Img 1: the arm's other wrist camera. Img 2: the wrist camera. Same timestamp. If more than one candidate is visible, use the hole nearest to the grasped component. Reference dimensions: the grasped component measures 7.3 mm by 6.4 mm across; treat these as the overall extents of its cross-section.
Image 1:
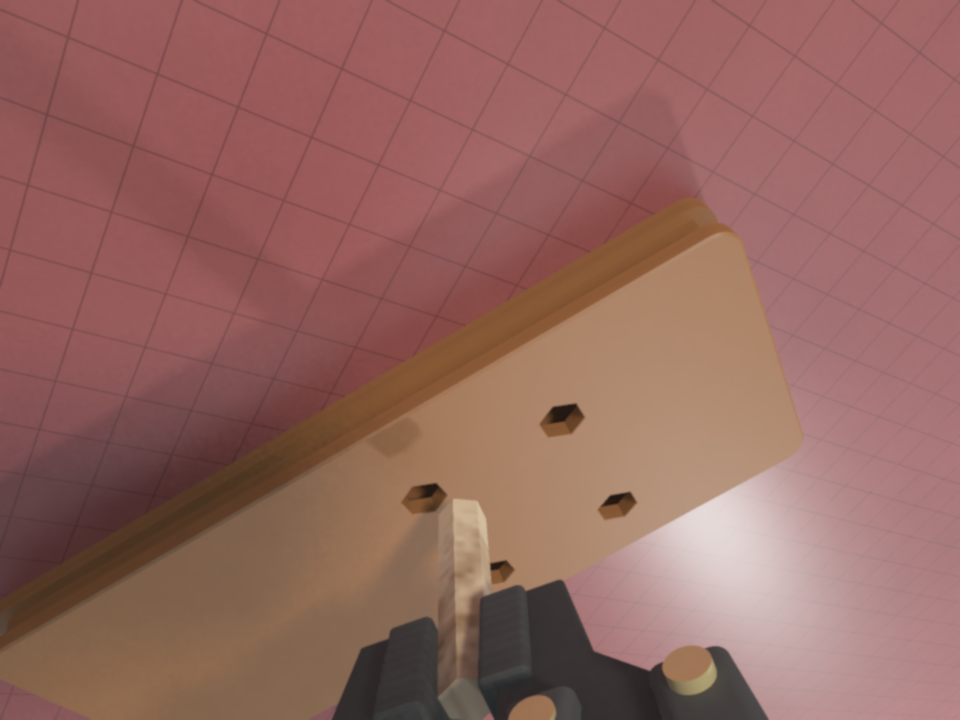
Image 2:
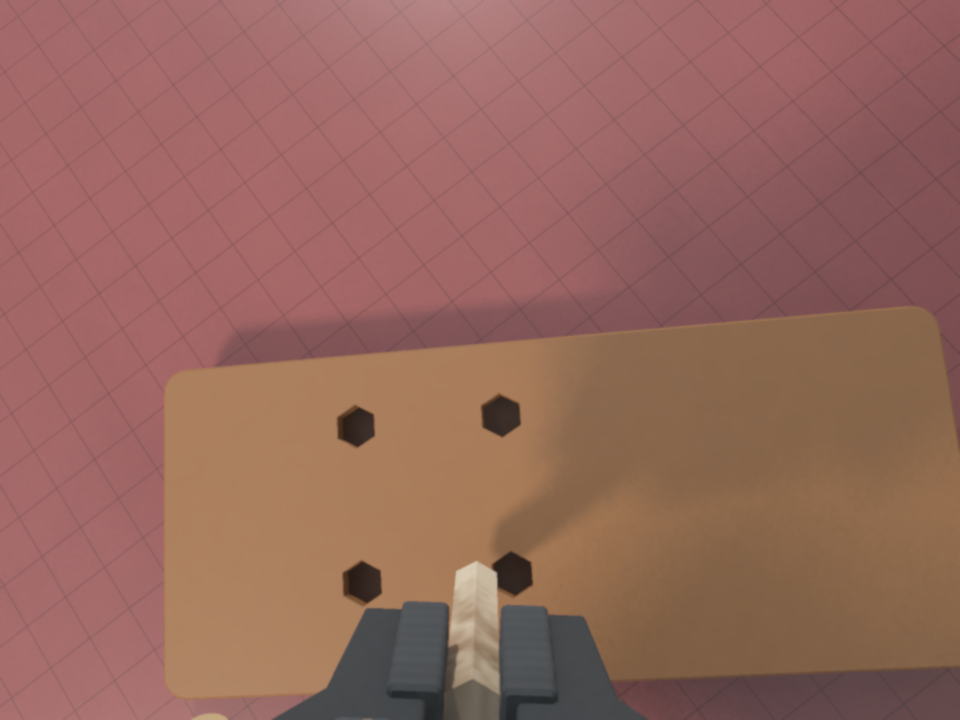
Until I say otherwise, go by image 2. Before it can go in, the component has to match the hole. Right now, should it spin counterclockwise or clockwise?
counterclockwise
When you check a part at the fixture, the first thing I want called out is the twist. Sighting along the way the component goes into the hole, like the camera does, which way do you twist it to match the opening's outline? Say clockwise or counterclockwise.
counterclockwise
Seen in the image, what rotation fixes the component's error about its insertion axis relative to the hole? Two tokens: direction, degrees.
anticlockwise 7
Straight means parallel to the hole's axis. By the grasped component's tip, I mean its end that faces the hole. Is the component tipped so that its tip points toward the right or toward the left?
Its tip points toward the left.
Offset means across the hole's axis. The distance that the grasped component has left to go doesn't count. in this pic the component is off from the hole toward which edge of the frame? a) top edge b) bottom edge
b
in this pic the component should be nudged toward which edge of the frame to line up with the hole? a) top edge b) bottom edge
a
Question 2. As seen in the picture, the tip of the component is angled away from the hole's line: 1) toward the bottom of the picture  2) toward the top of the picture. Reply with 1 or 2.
2
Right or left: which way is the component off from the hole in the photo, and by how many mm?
Left, 5.2 mm
